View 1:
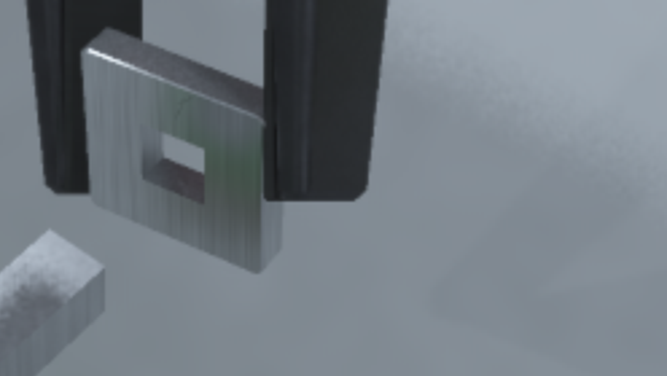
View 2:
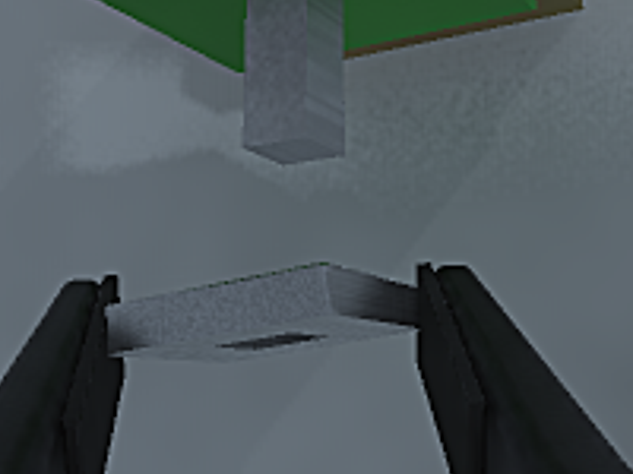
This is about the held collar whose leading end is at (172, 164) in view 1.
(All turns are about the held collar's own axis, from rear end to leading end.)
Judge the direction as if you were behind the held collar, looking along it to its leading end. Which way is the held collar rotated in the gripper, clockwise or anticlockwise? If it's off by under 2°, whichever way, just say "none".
anticlockwise
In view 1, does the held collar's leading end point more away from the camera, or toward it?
toward
